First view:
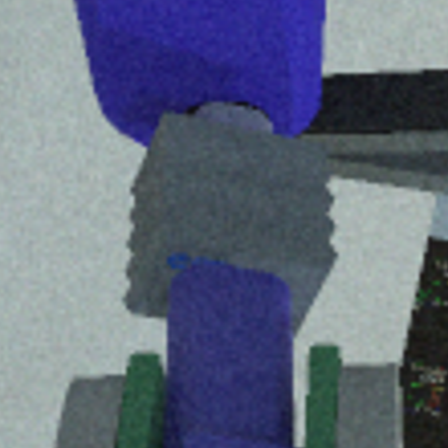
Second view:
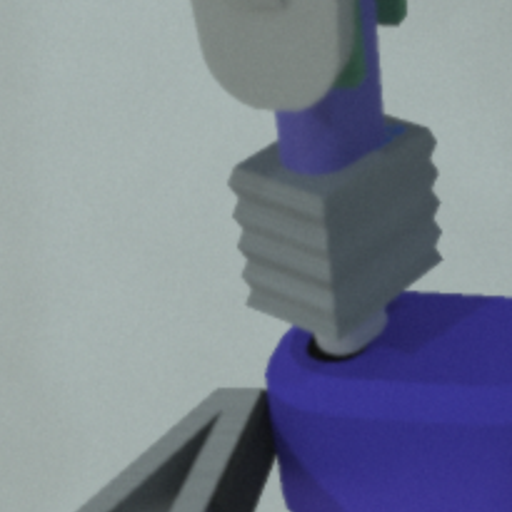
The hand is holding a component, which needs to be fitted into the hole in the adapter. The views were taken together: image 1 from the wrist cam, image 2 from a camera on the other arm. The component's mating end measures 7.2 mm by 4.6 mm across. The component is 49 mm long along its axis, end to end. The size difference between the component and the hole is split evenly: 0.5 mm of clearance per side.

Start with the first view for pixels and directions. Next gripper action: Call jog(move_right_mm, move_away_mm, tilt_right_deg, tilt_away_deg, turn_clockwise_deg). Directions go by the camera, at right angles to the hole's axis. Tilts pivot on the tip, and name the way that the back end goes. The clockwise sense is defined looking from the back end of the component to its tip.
jog(-0.6, 1.6, -4, 2, -24)
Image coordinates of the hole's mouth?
[224, 123]
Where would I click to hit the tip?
[231, 122]
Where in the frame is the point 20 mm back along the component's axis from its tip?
[230, 298]
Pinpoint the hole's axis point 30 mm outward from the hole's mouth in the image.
[195, 409]
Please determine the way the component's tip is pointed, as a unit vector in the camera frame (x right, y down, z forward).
[-0.11, -0.59, 0.80]
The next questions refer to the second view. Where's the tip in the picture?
[351, 332]
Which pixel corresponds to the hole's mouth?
[340, 339]
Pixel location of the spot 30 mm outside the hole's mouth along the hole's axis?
[305, 28]
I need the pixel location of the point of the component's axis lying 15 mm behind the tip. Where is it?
[337, 191]
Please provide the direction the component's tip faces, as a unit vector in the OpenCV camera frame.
[-0.01, 0.81, 0.58]
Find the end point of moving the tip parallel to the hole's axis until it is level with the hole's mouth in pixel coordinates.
[353, 344]
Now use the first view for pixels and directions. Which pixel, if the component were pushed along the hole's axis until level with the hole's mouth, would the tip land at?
[232, 112]
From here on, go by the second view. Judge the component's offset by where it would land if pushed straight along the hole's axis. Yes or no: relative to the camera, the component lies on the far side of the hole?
No
